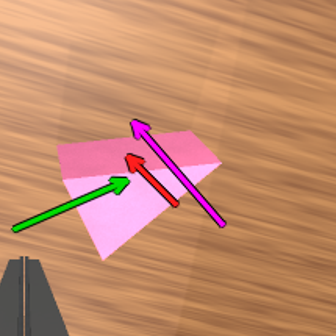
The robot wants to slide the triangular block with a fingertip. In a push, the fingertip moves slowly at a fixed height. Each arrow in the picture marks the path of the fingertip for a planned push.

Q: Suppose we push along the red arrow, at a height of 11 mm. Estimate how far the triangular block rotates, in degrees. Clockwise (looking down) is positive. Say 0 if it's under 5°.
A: -45
